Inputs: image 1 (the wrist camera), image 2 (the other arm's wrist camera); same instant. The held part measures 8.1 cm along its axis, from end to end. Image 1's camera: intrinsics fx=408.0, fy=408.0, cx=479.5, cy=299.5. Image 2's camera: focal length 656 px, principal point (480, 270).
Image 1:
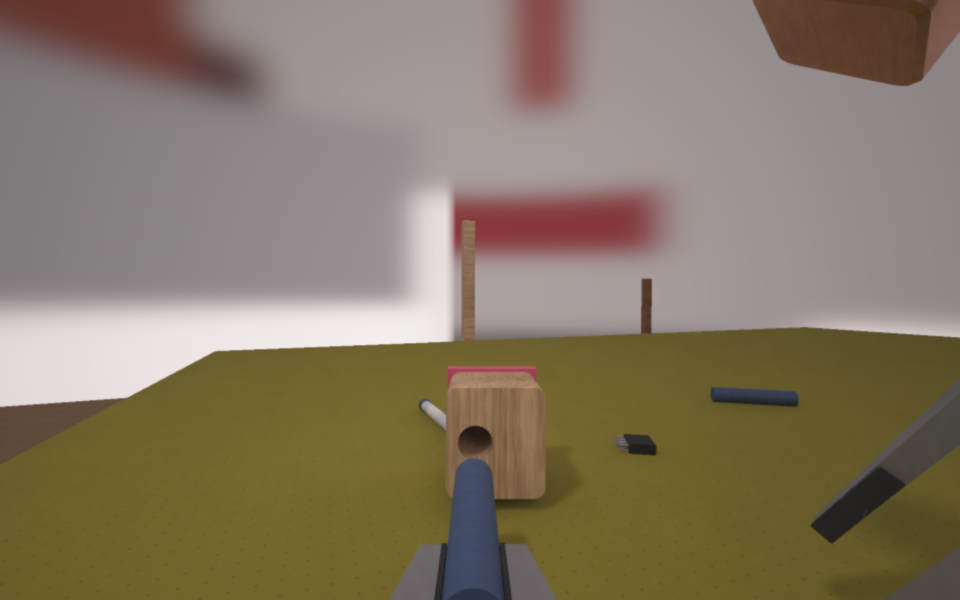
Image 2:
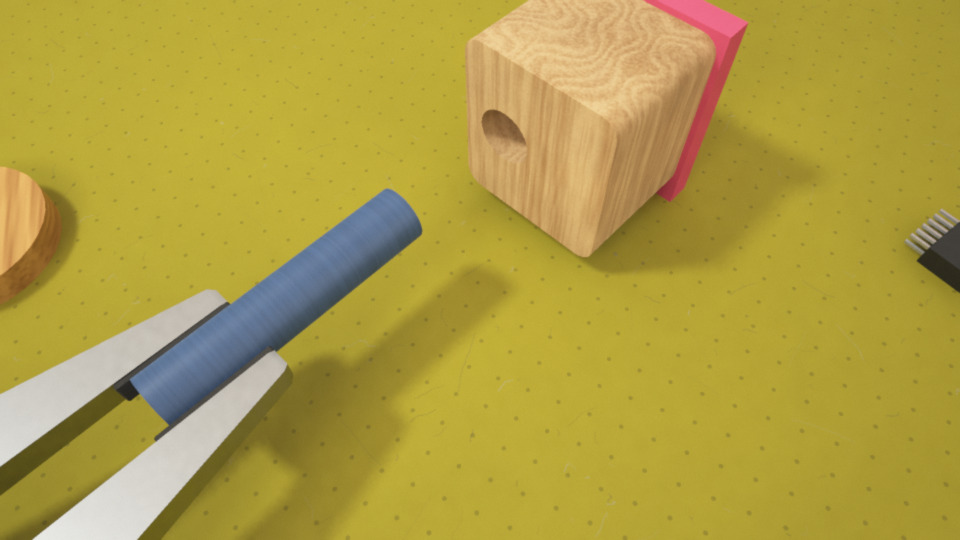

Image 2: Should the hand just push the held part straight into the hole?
Yes. It's lined up and straight, so guide it straight in.
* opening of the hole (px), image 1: (475, 443)
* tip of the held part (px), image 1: (473, 476)
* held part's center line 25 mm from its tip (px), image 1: (473, 505)
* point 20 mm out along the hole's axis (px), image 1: (475, 457)
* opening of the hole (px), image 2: (504, 137)
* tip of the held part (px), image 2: (402, 212)
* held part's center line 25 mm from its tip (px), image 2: (334, 265)
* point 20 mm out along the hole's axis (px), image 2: (459, 172)
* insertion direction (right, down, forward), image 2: [0.69, -0.61, 0.39]
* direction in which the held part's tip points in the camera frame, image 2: [0.69, -0.61, 0.39]
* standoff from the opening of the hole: 42 mm
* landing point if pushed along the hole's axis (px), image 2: (502, 135)
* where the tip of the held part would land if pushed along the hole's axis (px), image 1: (473, 442)
